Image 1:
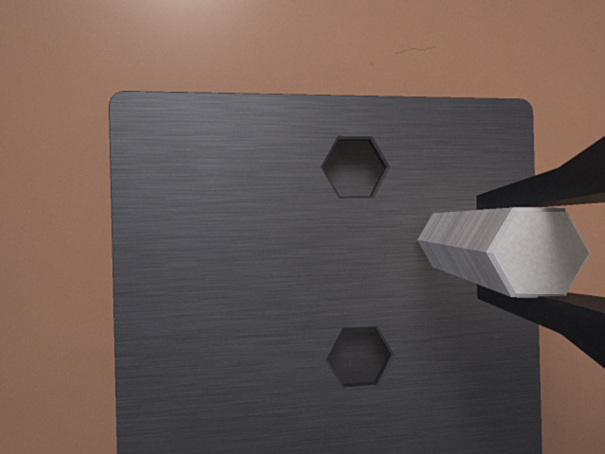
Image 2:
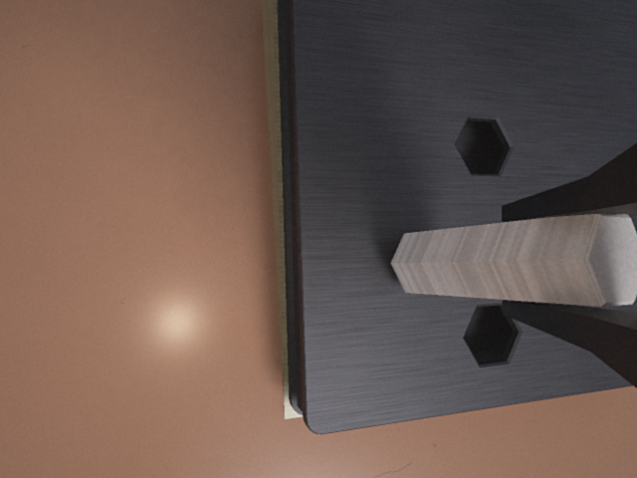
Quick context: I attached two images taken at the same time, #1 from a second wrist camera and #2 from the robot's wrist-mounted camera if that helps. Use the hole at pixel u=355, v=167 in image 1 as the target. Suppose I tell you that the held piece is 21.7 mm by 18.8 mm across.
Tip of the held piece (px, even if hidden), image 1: (447, 240)
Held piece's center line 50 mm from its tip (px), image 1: (511, 248)
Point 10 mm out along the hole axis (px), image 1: (363, 162)
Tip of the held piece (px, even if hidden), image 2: (416, 262)
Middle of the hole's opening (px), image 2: (493, 334)
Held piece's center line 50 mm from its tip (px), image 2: (557, 260)
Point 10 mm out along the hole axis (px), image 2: (513, 339)
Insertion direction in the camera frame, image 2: [-0.30, 0.04, 0.95]
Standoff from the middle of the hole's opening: 3.9 mm
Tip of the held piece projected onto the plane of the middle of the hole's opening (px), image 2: (410, 262)
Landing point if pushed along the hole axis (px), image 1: (442, 239)
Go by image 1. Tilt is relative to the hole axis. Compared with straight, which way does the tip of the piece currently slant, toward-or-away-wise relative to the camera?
Away from the camera
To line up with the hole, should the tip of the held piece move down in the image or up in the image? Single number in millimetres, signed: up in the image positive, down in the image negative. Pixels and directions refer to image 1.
30.6
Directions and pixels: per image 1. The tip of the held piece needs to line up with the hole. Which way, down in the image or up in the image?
Up
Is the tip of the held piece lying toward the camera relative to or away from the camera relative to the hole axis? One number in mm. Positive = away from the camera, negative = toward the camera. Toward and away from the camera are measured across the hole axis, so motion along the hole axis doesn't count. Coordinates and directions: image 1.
27.8
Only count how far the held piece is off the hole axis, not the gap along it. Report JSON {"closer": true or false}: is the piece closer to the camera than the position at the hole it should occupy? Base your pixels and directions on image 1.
{"closer": false}
